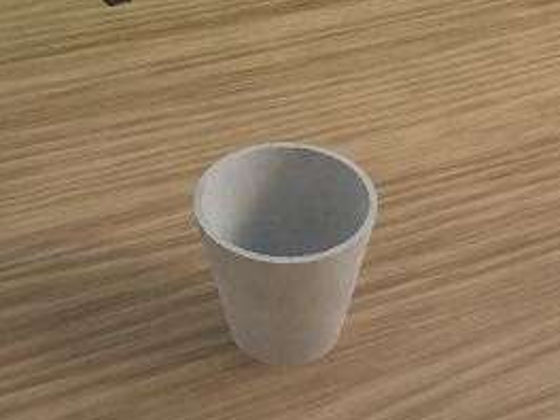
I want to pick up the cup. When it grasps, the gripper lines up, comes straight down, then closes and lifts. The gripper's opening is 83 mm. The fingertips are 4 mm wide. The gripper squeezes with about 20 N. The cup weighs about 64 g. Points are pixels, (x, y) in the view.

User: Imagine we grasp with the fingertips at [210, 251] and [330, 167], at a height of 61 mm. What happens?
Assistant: A finger hits the cup on the way in.
